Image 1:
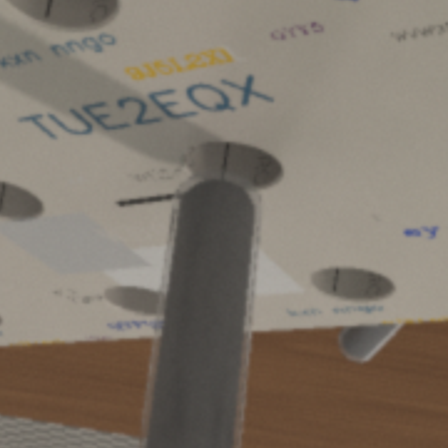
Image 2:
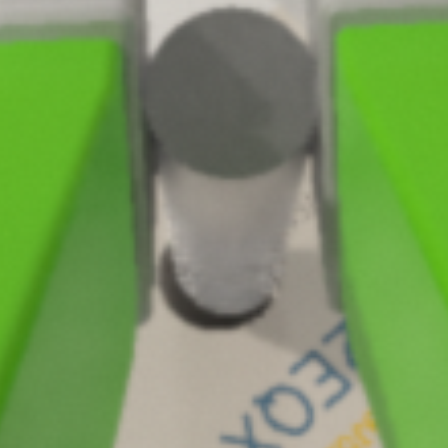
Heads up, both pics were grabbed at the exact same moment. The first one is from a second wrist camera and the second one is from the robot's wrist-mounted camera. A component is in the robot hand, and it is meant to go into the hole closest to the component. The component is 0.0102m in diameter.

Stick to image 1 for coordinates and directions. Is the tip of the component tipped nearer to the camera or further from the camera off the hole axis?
further

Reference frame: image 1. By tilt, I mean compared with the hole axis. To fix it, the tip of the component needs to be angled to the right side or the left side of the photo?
It needs to be angled to the right side.

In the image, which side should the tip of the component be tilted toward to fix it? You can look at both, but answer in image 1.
Right

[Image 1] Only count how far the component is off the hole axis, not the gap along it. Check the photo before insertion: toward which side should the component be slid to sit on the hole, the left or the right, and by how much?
The right, 1.0 mm

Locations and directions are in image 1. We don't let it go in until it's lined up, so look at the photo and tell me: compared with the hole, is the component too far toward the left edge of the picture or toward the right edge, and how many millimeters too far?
Toward the left edge, 1.0 mm

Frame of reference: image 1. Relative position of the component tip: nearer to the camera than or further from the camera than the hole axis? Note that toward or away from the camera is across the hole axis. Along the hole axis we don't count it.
nearer

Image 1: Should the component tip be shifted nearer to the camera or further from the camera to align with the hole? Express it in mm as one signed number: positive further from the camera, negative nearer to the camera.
0.7
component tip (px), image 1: [218, 198]
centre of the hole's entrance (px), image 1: [231, 167]
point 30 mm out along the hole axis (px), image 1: [192, 415]
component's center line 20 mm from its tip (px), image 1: [201, 341]
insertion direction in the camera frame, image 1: [0.17, -0.96, 0.24]
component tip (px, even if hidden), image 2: [229, 260]
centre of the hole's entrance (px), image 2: [219, 274]
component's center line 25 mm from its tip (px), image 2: [230, 221]
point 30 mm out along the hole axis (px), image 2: [211, 132]
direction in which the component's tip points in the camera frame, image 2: [-0.03, 0.24, 0.97]
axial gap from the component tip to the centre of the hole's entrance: 4.4 mm
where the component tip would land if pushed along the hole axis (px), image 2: [230, 278]
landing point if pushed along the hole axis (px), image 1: [224, 163]
